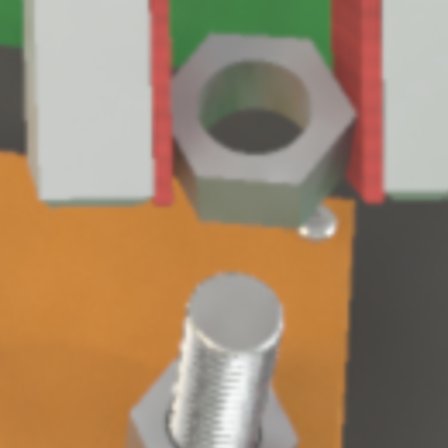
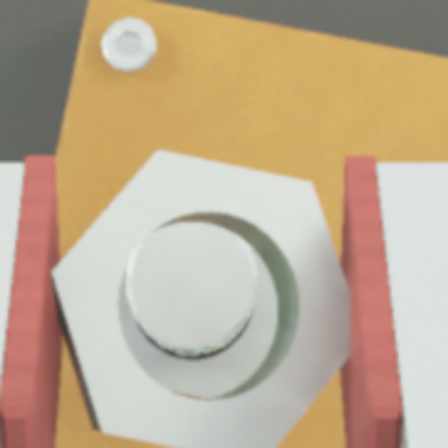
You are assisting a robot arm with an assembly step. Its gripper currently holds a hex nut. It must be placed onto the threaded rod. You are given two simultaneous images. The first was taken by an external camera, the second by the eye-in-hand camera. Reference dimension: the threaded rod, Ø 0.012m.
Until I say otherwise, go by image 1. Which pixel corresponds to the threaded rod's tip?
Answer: (235, 312)
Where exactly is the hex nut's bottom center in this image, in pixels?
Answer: (255, 154)
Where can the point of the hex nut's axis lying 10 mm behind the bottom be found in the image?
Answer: (254, 107)
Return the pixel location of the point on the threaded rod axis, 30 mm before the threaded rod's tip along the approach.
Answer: (260, 184)
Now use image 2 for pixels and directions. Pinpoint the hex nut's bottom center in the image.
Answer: (192, 310)
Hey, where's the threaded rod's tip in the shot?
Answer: (191, 280)
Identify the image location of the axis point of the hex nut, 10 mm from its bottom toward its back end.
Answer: (208, 304)
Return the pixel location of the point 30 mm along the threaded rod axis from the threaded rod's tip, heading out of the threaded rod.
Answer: (190, 261)
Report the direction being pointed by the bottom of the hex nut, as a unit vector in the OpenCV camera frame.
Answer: [-0.12, 0.29, 0.95]
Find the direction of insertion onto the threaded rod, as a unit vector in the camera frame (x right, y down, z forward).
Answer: [0.00, 0.29, 0.96]
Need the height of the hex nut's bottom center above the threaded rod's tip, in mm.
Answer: 31 mm
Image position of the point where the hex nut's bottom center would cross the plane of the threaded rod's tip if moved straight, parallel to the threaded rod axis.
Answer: (193, 322)
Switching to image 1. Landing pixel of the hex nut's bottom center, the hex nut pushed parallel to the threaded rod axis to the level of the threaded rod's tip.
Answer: (230, 287)
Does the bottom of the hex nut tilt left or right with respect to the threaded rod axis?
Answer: right
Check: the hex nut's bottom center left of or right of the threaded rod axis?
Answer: left
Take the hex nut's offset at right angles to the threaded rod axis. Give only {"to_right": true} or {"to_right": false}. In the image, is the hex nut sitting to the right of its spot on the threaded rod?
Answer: {"to_right": false}
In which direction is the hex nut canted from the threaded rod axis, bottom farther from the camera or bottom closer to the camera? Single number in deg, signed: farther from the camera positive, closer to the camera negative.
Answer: 2
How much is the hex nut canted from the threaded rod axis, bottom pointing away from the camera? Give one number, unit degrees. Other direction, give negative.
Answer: 2
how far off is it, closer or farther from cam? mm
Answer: farther, 3 mm
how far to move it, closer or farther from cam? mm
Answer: closer, 3 mm
